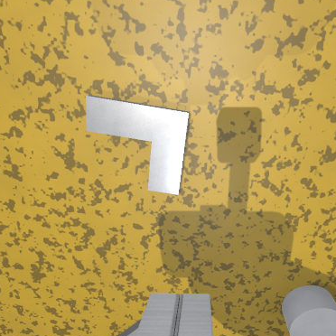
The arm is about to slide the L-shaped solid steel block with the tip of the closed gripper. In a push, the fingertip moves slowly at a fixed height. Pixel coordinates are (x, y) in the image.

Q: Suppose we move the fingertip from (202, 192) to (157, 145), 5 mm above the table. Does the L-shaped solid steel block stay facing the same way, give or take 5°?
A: No.
